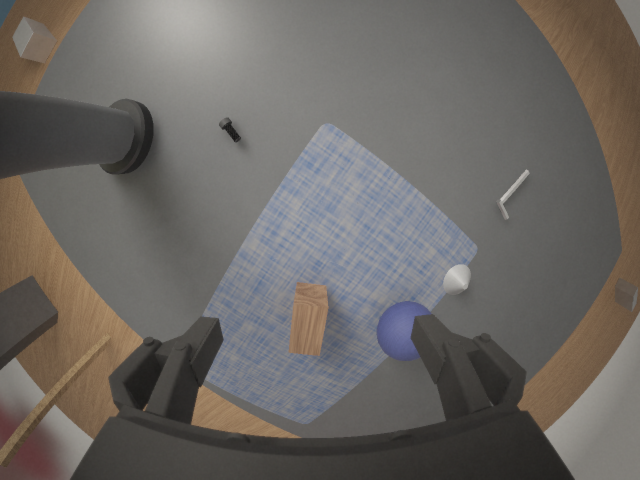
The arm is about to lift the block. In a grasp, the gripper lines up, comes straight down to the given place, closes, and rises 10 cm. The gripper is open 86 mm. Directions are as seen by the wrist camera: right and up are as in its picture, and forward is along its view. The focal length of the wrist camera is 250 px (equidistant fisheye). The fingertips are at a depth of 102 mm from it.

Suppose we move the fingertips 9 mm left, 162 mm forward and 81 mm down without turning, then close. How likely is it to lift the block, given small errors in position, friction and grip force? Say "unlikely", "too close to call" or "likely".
unlikely

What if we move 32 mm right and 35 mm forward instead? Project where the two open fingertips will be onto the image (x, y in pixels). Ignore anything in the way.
[298, 311] and [440, 304]

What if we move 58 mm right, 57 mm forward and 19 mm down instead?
[340, 328] and [454, 318]
